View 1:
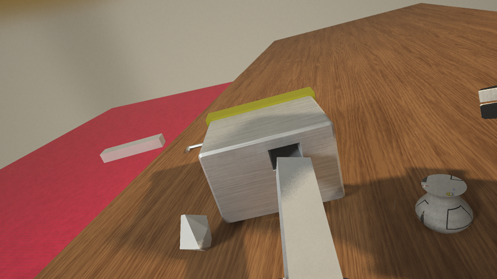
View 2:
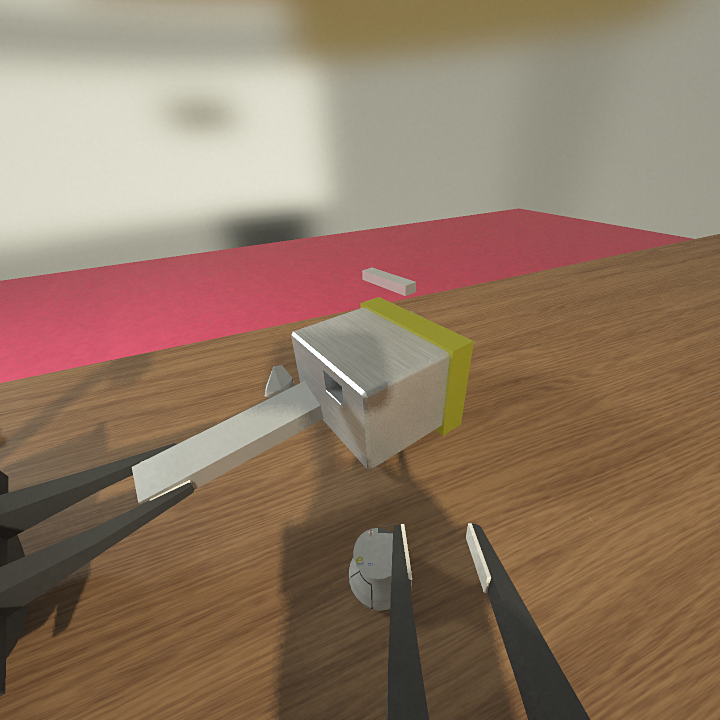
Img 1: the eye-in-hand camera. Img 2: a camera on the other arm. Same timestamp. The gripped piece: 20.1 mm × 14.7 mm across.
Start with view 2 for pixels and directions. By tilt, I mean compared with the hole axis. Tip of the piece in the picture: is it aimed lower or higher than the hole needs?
higher
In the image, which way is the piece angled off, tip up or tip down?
Tip up
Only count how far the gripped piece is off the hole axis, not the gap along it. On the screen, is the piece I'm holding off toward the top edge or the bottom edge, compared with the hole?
bottom
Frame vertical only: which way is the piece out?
Toward the bottom
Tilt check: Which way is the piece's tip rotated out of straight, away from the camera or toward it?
The tip is rotated 8° toward the camera.
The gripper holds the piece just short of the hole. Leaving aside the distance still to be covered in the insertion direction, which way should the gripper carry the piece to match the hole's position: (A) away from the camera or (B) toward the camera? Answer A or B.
A
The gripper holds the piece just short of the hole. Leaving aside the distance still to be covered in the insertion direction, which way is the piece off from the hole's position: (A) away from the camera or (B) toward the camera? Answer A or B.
B
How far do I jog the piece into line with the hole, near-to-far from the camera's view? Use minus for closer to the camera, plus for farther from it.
+1.8 mm
